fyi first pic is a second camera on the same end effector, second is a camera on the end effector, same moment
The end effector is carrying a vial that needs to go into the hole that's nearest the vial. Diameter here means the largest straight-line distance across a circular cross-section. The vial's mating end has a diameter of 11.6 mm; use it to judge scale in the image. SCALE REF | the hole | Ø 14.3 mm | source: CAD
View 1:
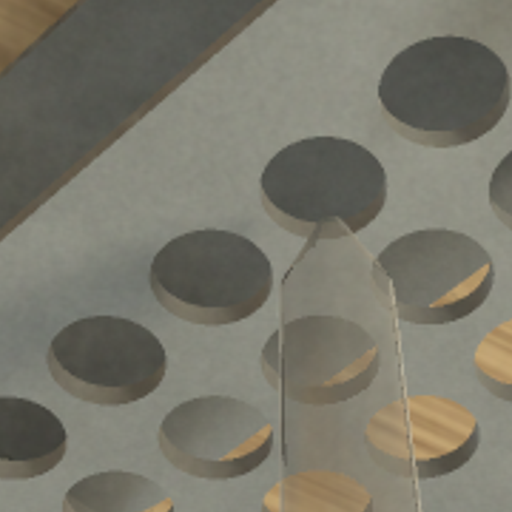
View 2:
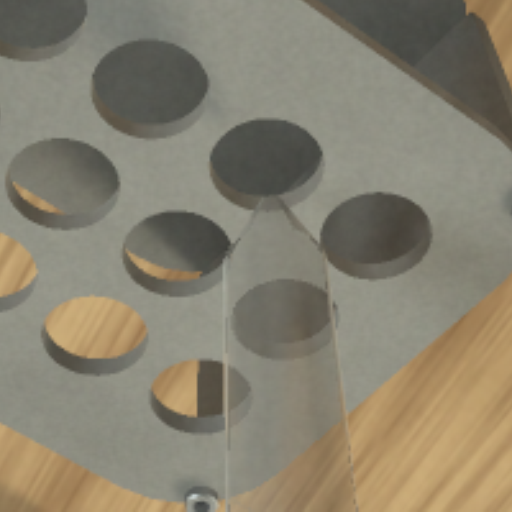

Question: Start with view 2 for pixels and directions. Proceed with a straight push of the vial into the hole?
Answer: Yes. It's lined up and straight, so slide it straight in.
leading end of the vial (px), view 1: (331, 226)
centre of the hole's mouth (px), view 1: (323, 189)
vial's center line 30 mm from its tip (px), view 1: (347, 460)
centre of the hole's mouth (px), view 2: (266, 166)
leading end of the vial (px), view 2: (271, 204)
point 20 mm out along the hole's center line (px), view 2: (274, 284)
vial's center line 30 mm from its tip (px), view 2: (285, 415)
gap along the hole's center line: 0.65 cm
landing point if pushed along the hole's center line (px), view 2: (269, 169)
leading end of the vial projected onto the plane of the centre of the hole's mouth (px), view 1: (328, 187)
